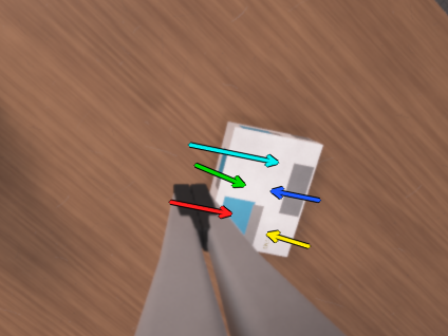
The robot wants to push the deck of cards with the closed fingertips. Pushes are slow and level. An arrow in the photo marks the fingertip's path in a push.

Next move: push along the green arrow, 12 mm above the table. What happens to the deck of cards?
It slides along with almost no turn.
